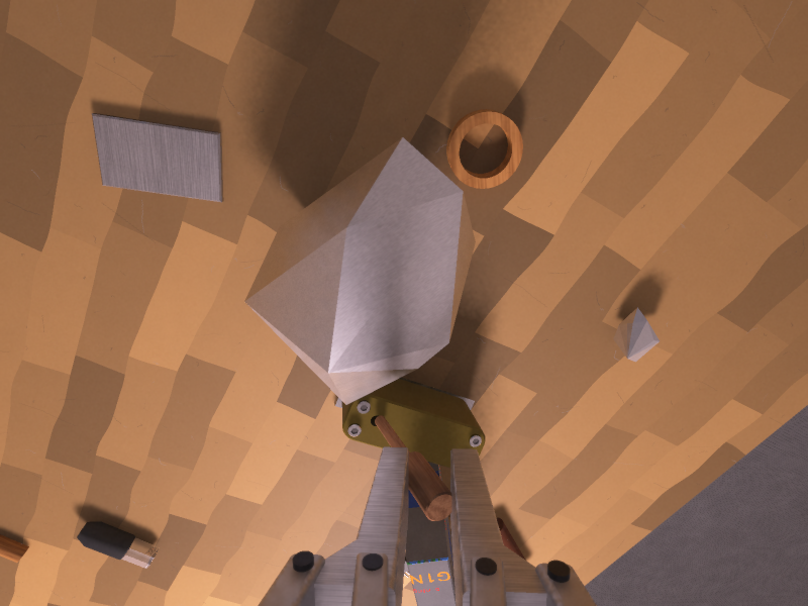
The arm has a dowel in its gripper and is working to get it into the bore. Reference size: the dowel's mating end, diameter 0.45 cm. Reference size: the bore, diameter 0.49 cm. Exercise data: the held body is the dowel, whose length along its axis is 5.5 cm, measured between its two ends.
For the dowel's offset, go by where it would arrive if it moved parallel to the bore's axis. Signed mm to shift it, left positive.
1 mm
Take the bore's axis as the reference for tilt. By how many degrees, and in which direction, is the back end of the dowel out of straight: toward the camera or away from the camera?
5°, away from the camera
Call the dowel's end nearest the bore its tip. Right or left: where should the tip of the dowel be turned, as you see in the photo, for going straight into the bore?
right
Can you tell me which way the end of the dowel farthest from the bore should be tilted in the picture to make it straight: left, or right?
Left
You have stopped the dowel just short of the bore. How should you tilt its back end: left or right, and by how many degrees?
Left, 15°
